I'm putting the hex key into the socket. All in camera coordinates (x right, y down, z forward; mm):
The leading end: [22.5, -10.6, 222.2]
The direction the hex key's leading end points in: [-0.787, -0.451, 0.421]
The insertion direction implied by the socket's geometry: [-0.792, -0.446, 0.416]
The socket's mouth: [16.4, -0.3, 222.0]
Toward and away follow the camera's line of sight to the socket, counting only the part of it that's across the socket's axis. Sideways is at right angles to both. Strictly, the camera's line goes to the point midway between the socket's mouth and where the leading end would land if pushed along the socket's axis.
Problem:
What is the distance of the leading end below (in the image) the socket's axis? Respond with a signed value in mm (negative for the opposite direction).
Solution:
-11.9
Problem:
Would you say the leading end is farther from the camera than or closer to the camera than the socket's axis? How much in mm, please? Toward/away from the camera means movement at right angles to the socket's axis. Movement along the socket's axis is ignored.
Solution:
Farther, 1.1 mm
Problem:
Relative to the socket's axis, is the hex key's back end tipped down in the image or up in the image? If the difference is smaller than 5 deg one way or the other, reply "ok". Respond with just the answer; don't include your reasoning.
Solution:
ok
